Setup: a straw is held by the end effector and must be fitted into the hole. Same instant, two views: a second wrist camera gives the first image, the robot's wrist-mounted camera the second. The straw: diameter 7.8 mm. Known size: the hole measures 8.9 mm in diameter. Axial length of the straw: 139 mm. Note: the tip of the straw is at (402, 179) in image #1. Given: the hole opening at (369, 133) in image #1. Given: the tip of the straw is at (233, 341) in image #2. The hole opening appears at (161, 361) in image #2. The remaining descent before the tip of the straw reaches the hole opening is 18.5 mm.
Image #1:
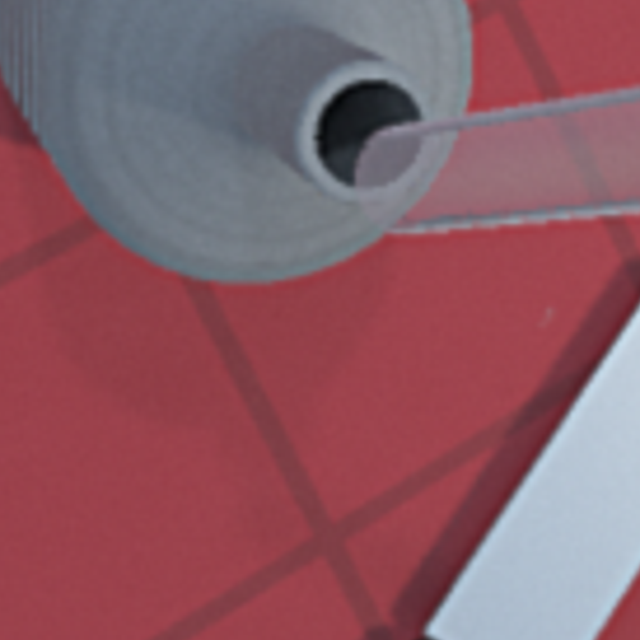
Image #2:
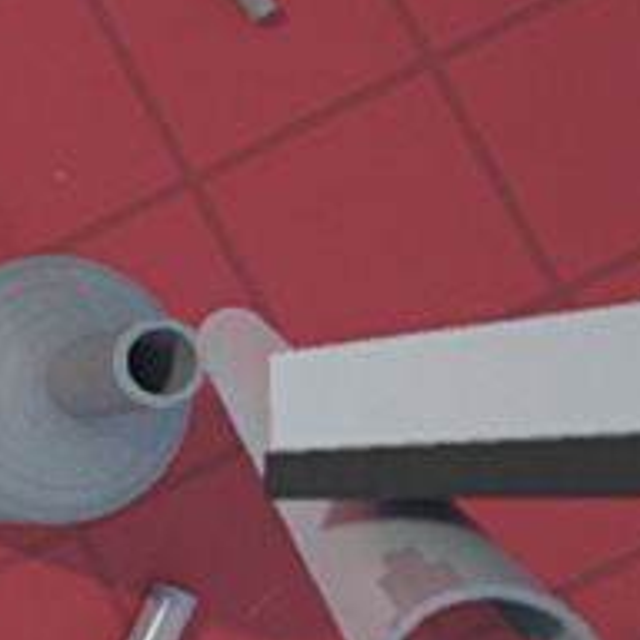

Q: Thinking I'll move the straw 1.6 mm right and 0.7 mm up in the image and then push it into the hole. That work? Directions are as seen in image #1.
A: Not yet. Tilt the straw's tail end 17° left and 11° down in the image, pivoting on its tip. Then make that move, and push it straight in.
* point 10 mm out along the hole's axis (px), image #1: (397, 151)
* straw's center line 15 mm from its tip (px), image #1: (515, 165)
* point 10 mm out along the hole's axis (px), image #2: (191, 354)
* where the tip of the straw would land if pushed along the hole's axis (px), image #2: (174, 356)
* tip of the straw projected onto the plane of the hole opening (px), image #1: (349, 143)
